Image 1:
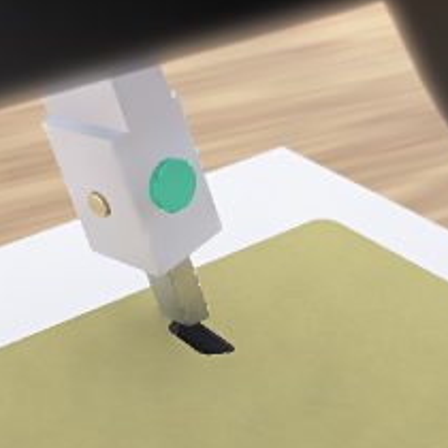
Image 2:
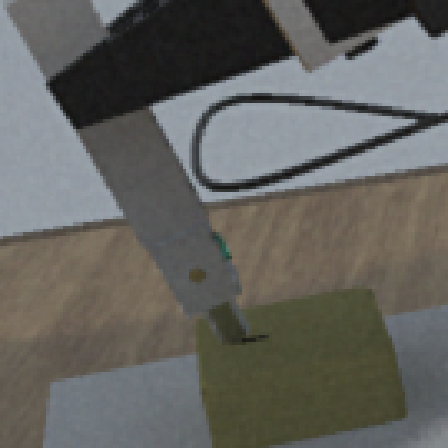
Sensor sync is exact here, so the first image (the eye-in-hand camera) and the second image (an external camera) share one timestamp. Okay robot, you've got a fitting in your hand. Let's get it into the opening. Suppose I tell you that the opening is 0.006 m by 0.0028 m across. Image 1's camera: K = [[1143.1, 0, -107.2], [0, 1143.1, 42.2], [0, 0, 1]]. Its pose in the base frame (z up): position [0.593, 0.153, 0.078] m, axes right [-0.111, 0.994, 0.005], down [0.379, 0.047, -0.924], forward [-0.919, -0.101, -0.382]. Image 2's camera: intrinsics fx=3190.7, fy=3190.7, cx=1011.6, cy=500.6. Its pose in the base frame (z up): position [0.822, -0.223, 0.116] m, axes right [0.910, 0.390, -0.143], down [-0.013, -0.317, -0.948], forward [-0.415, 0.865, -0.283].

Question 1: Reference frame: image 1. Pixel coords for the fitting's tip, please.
(182, 314)

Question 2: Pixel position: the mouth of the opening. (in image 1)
(197, 335)

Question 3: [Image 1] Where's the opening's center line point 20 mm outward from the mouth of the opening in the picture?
(223, 133)

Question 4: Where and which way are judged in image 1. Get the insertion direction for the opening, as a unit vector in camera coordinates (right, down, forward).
[-0.01, 0.92, 0.38]

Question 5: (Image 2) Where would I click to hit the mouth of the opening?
(250, 339)

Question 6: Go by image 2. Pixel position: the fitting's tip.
(235, 336)

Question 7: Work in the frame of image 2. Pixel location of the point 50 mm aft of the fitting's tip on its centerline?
(85, 69)

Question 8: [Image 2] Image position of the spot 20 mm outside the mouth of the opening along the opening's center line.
(223, 215)

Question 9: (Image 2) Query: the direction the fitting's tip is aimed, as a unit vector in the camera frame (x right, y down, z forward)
[0.30, 0.76, 0.58]

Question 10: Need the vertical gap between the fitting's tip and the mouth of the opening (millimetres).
0.8 mm

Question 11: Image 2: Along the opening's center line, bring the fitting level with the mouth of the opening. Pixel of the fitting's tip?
(236, 342)

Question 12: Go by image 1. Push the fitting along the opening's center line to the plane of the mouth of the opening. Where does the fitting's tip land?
(181, 322)

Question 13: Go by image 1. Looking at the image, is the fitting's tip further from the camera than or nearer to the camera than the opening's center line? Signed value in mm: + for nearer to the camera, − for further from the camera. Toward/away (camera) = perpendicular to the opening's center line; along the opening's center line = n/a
-1.6

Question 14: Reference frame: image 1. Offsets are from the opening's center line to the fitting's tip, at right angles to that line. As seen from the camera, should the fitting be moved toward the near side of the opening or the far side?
near

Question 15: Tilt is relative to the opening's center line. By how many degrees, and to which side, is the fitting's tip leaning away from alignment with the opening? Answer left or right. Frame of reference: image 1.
22 degrees, right
